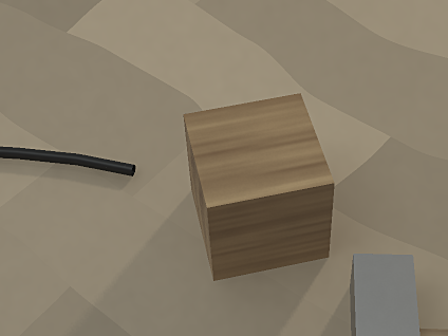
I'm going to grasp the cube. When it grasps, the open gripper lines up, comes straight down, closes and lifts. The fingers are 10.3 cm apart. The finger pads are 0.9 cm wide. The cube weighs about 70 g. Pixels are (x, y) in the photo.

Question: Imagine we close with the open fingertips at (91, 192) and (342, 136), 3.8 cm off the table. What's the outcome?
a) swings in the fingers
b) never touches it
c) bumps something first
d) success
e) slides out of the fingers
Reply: d
